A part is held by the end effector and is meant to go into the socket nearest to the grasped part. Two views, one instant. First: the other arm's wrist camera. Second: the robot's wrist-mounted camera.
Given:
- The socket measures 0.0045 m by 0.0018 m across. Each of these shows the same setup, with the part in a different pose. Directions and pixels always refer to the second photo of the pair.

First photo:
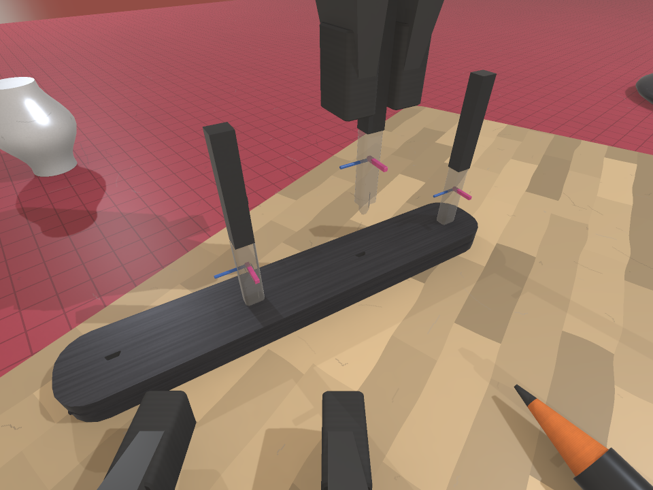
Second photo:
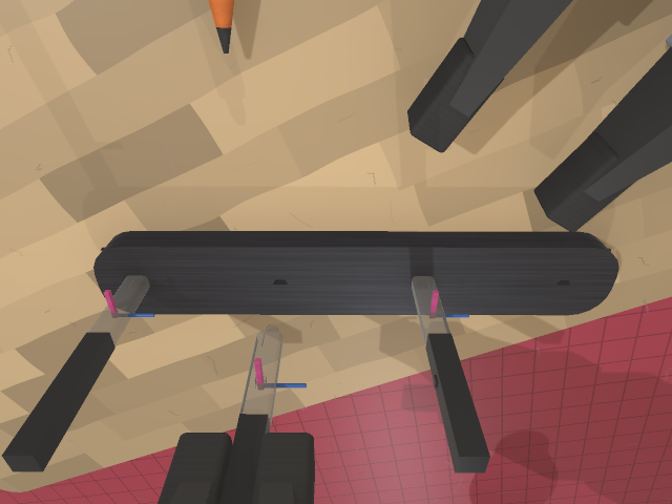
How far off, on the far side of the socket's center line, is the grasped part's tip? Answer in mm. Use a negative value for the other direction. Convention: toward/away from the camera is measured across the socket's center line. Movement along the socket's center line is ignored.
0
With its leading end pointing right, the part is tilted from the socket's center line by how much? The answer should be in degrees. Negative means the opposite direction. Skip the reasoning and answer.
0.0
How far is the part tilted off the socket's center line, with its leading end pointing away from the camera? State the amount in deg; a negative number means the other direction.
0.0
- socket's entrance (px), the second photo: (280, 282)
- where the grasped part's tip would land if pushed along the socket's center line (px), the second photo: (280, 282)
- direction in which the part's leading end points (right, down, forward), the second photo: [0.00, -0.54, 0.84]
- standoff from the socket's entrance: 20 mm

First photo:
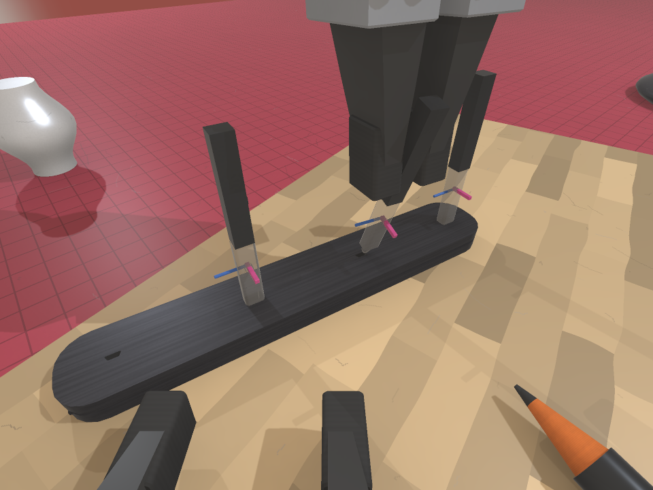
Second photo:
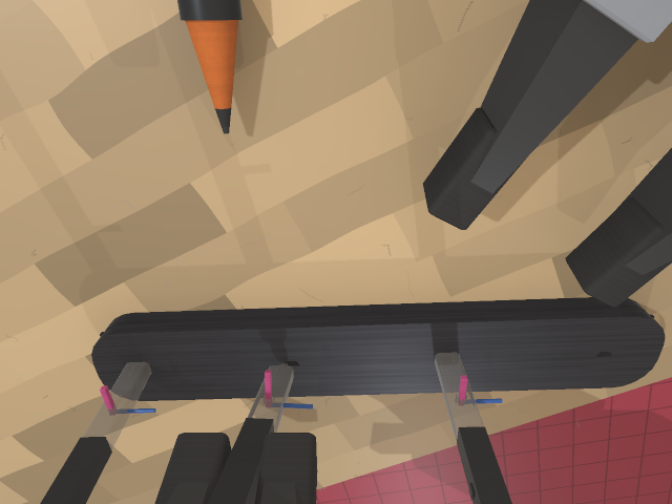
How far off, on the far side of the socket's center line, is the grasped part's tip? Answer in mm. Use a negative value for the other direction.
0
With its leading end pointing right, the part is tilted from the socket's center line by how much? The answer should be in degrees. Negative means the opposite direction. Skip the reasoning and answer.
5.6
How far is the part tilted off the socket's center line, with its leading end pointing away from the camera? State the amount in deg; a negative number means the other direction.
15.9
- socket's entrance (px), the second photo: (291, 363)
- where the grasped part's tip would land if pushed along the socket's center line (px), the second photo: (284, 364)
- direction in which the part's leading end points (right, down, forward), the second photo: [0.06, -0.21, 0.98]
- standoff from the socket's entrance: 0 mm
